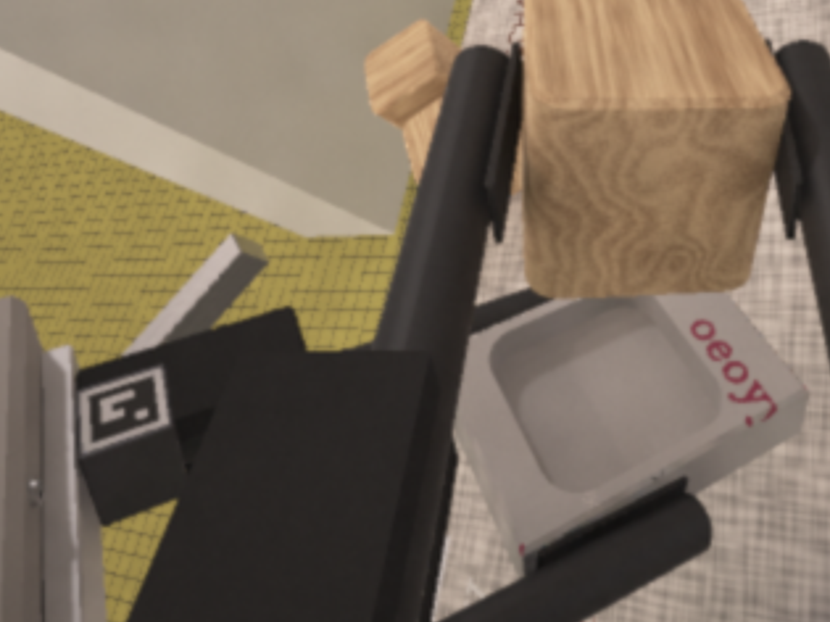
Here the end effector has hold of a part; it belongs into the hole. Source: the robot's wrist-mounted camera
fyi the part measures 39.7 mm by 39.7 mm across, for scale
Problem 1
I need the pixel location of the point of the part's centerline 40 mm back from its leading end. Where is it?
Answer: (648, 35)
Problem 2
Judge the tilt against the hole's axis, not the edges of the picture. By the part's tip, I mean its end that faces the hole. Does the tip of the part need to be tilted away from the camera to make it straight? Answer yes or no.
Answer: yes
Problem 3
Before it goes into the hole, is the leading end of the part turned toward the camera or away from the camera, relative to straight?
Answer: toward
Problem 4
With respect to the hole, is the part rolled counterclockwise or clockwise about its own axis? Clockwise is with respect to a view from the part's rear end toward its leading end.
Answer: Clockwise
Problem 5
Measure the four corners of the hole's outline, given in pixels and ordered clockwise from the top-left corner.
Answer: (477, 344), (637, 273), (738, 409), (560, 508)
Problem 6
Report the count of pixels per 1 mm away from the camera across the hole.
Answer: 3.8
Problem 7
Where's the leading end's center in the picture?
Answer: (628, 219)
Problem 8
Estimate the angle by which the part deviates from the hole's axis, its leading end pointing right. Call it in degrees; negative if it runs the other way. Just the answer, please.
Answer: -4
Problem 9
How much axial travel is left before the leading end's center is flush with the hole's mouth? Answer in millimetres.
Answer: 58 mm
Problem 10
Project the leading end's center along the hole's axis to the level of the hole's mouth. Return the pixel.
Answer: (623, 401)
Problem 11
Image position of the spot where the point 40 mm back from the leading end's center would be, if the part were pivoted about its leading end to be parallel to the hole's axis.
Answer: (633, 42)
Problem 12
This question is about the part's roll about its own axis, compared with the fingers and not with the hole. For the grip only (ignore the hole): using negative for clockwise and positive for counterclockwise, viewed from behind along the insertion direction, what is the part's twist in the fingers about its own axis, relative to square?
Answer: 8°
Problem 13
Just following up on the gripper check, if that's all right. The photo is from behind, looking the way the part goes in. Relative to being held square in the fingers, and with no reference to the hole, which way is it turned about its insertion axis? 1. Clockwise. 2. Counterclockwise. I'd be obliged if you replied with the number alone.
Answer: 2
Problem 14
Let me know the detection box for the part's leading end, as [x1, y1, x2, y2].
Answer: [525, 156, 749, 299]
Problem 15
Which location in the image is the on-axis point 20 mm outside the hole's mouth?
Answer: (604, 320)
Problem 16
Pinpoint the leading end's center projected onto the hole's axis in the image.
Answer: (604, 194)
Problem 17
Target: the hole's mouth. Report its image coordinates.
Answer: (603, 375)
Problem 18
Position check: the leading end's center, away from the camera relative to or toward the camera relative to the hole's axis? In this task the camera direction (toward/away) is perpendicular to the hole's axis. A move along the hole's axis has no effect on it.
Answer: Toward
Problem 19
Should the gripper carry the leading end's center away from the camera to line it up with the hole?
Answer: Yes
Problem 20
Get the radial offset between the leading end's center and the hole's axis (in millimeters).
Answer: 8 mm
